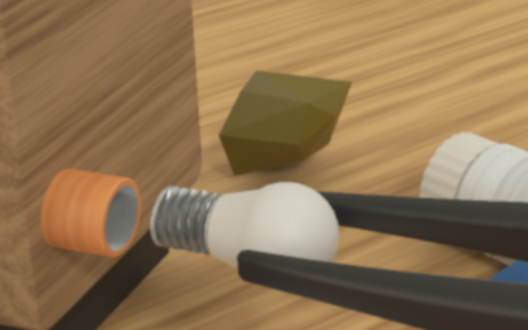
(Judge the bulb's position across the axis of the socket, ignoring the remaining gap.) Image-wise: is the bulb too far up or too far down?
Too far up

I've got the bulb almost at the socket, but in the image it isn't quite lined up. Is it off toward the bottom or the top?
top

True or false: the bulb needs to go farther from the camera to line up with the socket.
True

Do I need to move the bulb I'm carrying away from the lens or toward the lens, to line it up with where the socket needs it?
I need to move it away from the lens.

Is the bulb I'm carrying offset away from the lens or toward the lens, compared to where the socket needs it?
It's offset toward the lens.
